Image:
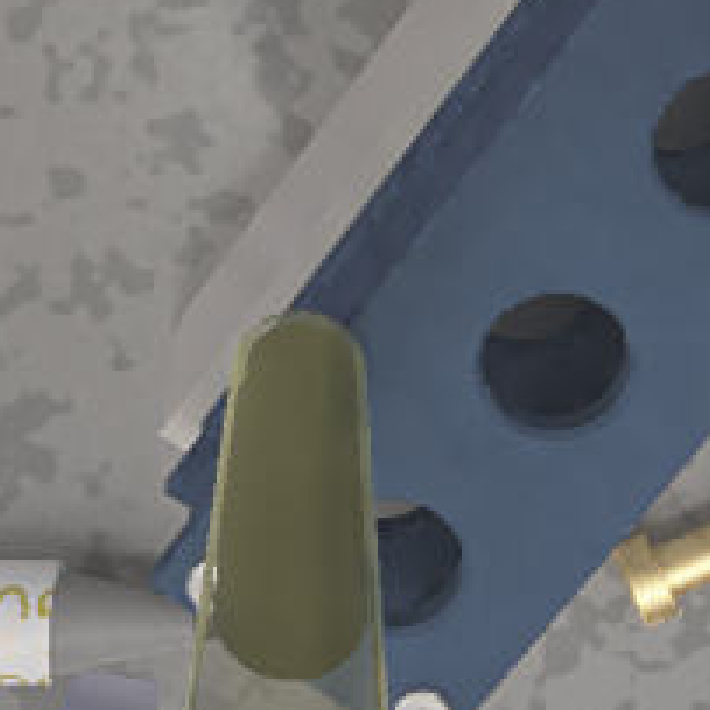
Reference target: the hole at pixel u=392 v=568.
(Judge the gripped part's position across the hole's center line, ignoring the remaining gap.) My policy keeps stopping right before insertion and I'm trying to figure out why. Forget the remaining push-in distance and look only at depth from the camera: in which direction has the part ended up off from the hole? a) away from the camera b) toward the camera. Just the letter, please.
b

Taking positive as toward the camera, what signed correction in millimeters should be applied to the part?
-25 mm

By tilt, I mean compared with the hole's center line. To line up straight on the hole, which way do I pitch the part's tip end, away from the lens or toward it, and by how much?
Toward the lens, 2°

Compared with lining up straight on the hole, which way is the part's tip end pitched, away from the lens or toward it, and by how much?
Away from the lens, 2°
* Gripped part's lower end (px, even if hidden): (299,369)
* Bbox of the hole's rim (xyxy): [319, 503, 464, 632]
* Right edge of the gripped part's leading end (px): (358,366)
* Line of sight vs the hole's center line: 36°
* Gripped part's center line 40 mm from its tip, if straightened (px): (297,632)
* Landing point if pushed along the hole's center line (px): (299,361)
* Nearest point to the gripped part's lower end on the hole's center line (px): (393,577)
